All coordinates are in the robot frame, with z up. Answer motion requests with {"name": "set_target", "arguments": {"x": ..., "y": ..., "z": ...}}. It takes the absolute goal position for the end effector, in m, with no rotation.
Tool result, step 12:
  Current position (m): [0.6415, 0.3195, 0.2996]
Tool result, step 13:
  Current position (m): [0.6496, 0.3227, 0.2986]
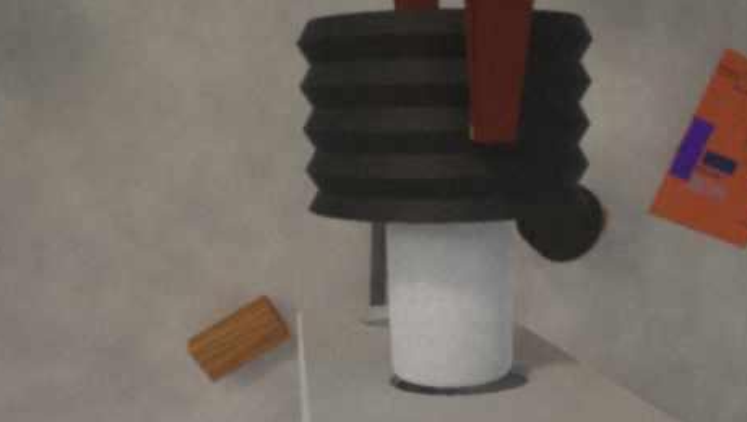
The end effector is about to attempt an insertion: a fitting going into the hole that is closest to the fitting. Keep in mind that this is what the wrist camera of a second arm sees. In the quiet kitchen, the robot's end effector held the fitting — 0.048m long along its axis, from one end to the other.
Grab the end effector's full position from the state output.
[0.6496, 0.3227, 0.2986]
